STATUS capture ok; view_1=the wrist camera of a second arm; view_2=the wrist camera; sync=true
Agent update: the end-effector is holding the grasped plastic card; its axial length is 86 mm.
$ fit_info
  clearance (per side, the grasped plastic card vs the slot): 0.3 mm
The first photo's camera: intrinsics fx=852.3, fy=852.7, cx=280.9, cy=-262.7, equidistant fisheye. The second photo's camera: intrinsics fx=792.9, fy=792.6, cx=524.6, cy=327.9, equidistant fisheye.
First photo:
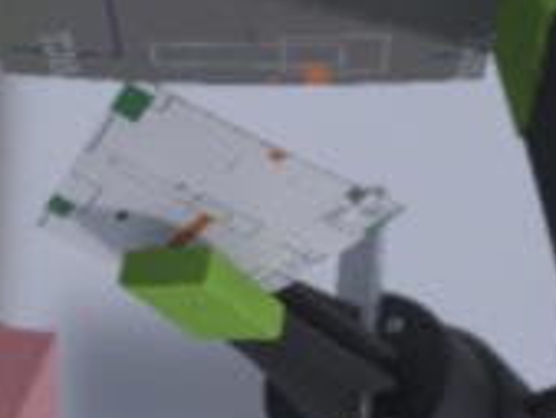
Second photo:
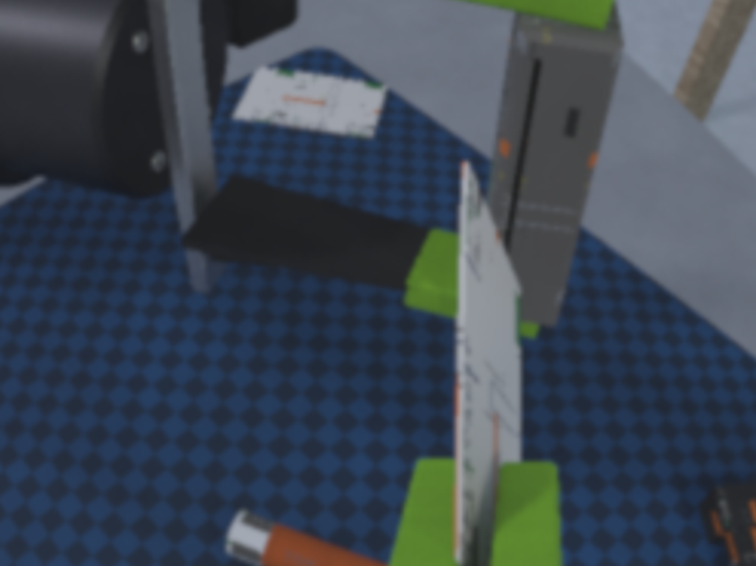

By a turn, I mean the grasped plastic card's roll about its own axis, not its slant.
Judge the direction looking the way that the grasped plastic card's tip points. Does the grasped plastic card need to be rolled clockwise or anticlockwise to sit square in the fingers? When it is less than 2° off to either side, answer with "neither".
clockwise
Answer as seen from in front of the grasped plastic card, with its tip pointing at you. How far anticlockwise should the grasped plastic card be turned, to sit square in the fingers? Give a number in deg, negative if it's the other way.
8
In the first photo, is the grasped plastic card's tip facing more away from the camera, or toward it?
toward
